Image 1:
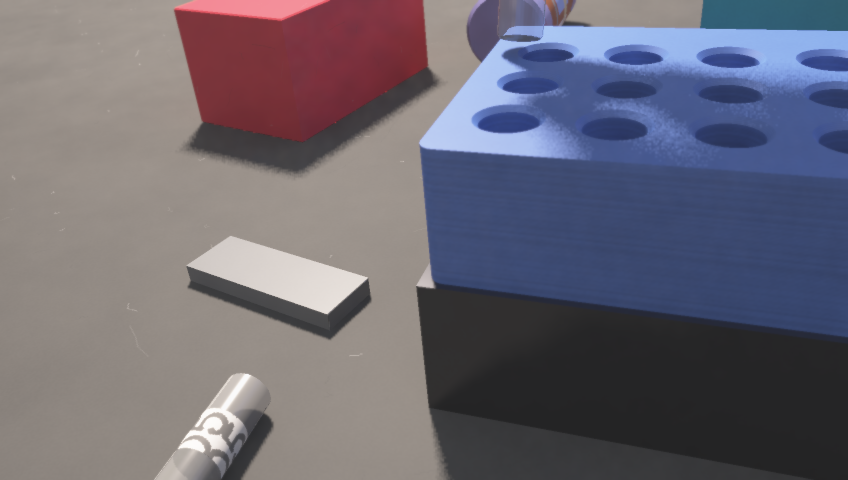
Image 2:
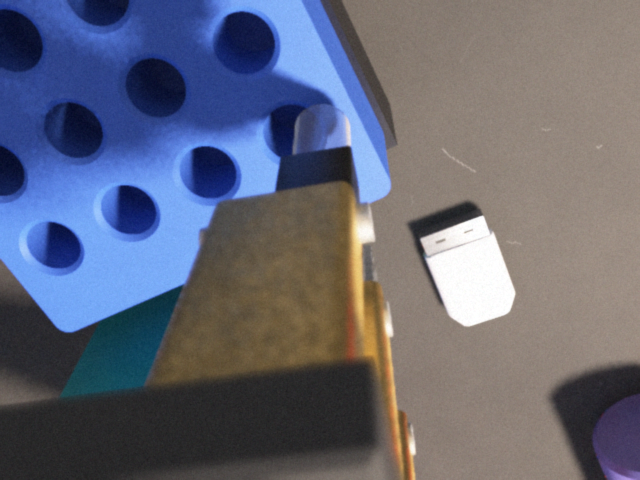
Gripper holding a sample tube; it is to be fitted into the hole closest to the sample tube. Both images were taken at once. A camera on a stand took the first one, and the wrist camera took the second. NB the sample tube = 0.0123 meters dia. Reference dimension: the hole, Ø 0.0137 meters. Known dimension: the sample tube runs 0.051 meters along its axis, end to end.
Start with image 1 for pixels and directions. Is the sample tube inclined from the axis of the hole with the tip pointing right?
no

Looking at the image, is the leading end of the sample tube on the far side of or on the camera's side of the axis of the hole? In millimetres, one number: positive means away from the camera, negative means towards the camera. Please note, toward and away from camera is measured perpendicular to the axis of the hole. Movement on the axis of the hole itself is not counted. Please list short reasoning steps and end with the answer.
Image 1: tip at (519, 38), hole at (548, 51)
Image 2: tip at (322, 127), hole at (292, 135)
Let g be the gap along the axis, d the offset away from image 1's camera, and s the offset to the right in image 1
s ≈ -7.5 mm
In image 1 it looks 3.8 mm out along the axis: 0.95 g + 0.31 d + 0.01 s = 3.8
In image 2 it looks 6.3 mm across the axis (right is positive): 0.77 d - 0.64 s = 6.3
Solving: g = 3.4 mm, d = 1.9 mm
So: 1.9

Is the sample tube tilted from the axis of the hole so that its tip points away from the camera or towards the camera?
towards

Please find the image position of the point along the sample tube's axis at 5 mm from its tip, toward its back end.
(521, 19)

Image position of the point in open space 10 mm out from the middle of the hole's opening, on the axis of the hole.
(548, 14)

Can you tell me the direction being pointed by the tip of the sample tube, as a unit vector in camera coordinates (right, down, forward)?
[-0.01, 0.91, 0.42]

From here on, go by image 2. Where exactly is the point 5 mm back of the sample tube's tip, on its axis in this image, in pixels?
(322, 138)

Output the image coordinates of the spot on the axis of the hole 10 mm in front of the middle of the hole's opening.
(289, 150)

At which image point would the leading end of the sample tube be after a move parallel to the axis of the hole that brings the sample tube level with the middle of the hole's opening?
(322, 122)

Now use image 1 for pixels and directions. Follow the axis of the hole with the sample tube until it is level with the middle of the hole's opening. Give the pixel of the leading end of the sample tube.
(520, 50)
